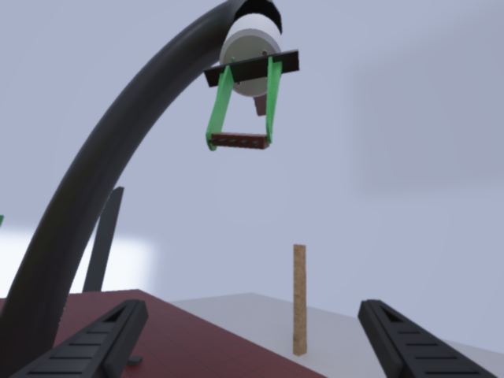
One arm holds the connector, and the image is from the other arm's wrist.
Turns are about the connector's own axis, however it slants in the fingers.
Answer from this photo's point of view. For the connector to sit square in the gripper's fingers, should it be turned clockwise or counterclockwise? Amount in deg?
10° counterclockwise
